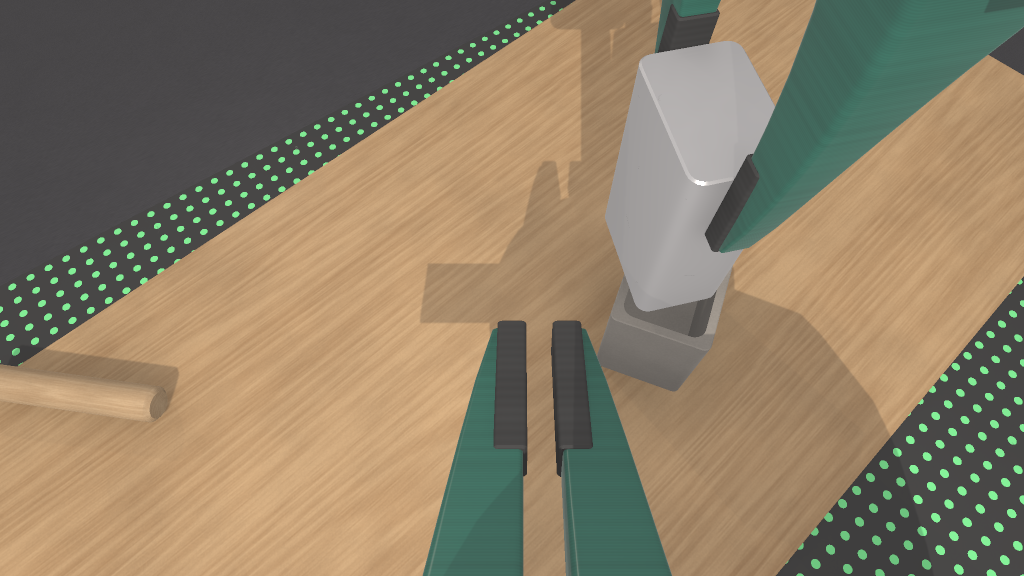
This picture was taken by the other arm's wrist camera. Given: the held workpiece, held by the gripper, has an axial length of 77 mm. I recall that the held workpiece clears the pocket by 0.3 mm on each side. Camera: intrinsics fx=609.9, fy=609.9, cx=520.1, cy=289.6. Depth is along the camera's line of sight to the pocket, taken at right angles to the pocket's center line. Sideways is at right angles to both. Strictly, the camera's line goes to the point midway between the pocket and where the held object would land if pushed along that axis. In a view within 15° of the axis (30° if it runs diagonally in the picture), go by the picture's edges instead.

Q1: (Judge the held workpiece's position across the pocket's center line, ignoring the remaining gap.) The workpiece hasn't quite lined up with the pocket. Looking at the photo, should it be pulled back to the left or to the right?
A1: It should be pulled back to the right.
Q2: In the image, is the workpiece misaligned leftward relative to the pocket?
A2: Yes
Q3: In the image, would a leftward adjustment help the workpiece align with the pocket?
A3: No
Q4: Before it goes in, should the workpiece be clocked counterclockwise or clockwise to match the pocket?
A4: clockwise
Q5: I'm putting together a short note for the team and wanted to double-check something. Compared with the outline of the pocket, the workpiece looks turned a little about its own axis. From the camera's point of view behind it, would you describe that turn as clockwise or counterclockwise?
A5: Counterclockwise
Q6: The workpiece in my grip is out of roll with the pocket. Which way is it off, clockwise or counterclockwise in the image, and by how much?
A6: Counterclockwise, by 34°.
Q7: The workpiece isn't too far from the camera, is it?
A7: Yes, it is.
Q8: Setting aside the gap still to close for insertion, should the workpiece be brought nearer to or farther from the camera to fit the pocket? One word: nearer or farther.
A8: nearer
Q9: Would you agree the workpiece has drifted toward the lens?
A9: No
